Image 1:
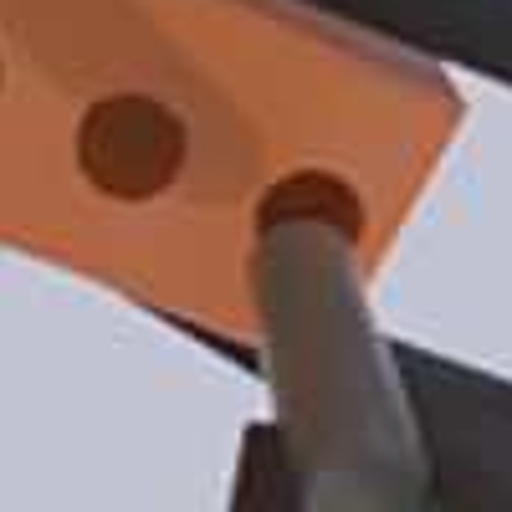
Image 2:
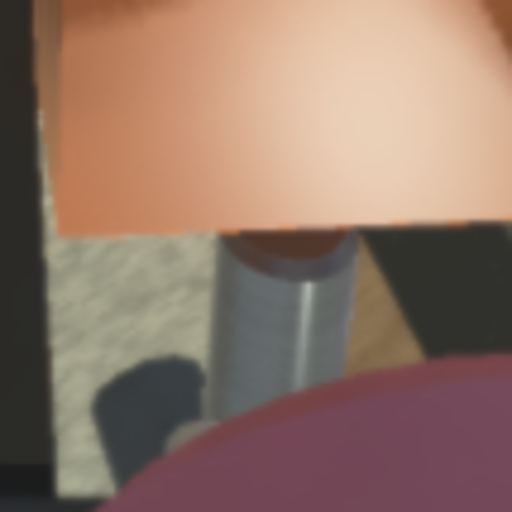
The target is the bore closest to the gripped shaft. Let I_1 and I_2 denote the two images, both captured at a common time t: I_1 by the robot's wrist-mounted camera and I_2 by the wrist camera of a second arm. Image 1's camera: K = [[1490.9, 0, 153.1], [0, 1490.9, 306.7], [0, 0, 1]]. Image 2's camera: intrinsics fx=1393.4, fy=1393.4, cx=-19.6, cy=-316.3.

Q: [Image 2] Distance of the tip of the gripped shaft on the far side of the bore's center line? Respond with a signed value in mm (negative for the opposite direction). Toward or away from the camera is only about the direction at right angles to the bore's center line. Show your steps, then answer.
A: Image 2: tip at (288, 218), bore at (275, 145)
Image 1: tip at (298, 266), bore at (308, 222)
Let g be the gap along the axis, d the offset away from image 2's camera, and s the offset to the right in image 2
s ≈ 2.1 mm
In image 2 it looks 7.7 mm out along the axis: 0.78 g - 0.63 d + 0.01 s = 7.7
In image 1 it looks -3.1 mm across the axis (right is positive): -0.92 d - 0.39 s = -3.1
Solving: g = 11.8 mm, d = 2.5 mm
Final answer: 2.5
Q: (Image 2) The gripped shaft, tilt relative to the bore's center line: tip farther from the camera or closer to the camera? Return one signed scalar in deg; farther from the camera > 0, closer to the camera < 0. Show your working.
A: Tip at (288, 218)
20 mm back along its center line: (275, 351)
If it were straight, that would be at (275, 350)
The difference has a component of 1.6 px closer to the camera
At about 6.59 px/mm, that's 1.6 / 6.59 = 0.2 mm
Its tail end leans asin(0.2 / 20) = 1° that way, so its tip points farther from the camera
Final answer: 1
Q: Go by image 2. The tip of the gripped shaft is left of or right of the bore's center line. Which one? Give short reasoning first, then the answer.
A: Tip at (288, 218), bore at (275, 145)
Gap along the axis ≈ 11.8 mm
Pushed straight in, it lands at (296, 134)
Its miss has a component of 19.9 px right
Scale that way ≈ 9.33 px/mm
Offset = 19.9 / 9.33 = 2.1 mm
Final answer: right
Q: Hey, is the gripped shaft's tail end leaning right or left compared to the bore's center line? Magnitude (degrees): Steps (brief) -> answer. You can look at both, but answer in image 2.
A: Tip at (288, 218)
20 mm back along its center line: (275, 351)
If it were straight, that would be at (275, 350)
The difference has a component of 0.2 px right
At about 8.68 px/mm, that's 0.2 / 8.68 = 0.0 mm
Its tail end leans asin(0.0 / 20) = 0° that way
Final answer: 0 degrees
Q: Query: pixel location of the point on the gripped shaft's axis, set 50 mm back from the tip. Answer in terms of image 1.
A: (349, 452)
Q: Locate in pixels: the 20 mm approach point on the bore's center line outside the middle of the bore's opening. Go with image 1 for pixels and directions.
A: (324, 279)
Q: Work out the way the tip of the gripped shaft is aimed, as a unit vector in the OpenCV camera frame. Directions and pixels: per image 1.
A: [-0.03, -0.45, 0.89]
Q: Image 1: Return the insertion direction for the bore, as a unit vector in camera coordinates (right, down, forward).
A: [-0.02, -0.45, 0.89]
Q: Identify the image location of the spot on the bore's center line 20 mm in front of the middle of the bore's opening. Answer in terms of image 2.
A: (262, 285)
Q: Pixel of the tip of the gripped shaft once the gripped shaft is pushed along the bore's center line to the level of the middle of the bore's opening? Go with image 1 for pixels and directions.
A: (290, 233)
